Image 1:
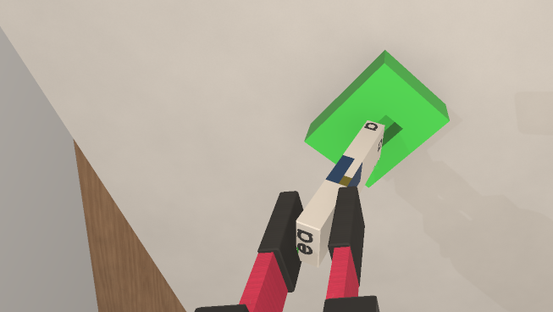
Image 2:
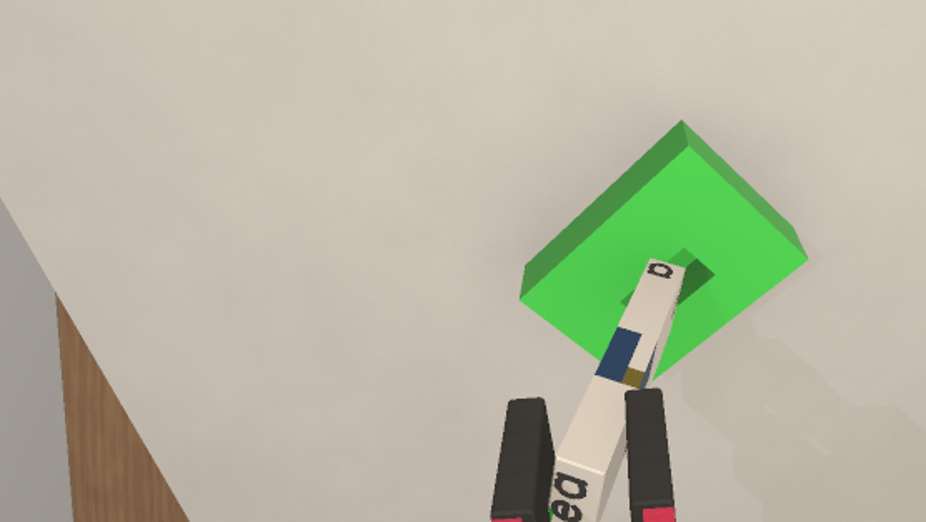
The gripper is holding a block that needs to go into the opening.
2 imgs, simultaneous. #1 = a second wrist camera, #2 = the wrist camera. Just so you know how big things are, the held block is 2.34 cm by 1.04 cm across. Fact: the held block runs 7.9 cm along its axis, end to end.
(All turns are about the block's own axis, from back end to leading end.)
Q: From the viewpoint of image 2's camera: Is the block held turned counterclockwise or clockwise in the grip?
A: Clockwise

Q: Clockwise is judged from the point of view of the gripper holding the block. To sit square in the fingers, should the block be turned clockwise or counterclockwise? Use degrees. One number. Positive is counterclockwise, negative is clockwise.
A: +14.3

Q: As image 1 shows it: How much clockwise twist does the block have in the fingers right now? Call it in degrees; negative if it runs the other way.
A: +14.3

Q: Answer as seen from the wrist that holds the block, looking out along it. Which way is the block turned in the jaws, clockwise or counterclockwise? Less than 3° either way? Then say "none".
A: Clockwise
